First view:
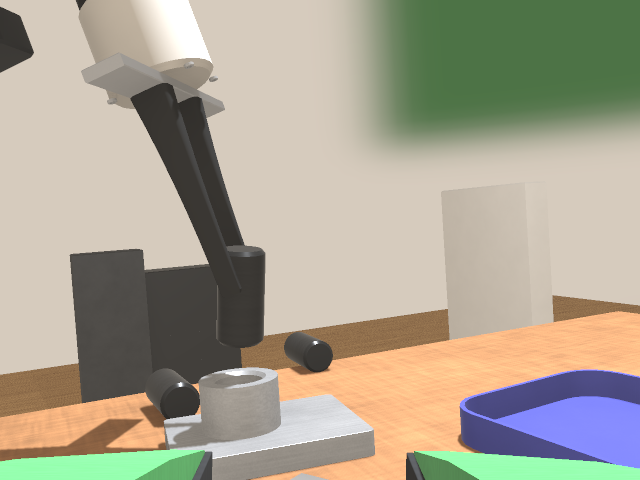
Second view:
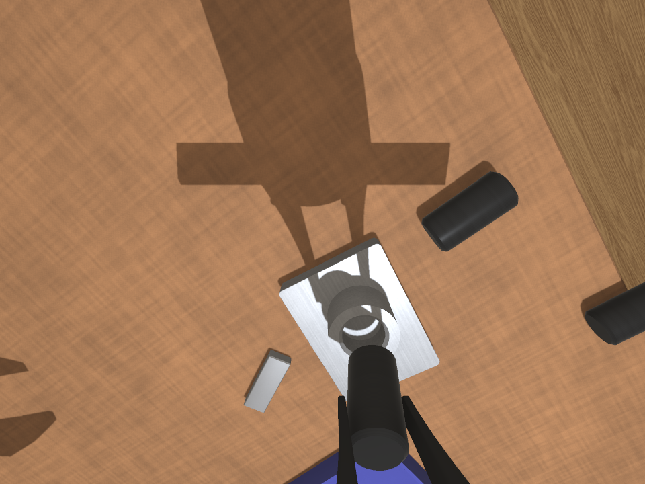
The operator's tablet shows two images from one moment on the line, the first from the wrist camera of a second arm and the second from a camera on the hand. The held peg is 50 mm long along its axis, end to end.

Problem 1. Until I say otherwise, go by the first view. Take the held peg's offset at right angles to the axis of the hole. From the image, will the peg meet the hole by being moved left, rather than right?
Yes

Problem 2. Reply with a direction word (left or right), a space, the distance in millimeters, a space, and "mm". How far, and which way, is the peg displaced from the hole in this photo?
right 2.3 mm

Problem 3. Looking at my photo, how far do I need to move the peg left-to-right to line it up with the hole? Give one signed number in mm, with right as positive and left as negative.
-2.3 mm

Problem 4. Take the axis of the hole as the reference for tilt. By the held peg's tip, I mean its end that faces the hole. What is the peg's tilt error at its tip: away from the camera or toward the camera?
The tip is off by 7° away from the camera.

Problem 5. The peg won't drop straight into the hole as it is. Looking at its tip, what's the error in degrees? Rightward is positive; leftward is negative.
-5°

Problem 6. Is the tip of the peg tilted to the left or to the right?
The tip is tilted to the left.

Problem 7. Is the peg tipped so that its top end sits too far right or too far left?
right

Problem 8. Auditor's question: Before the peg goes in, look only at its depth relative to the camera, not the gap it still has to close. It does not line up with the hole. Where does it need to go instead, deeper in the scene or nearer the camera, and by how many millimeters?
Nearer the camera, 1.4 mm

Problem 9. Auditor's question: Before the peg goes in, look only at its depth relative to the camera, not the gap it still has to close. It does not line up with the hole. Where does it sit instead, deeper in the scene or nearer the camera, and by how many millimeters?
Deeper in the scene, 1.4 mm

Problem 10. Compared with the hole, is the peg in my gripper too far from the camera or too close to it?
It's too far from the camera.
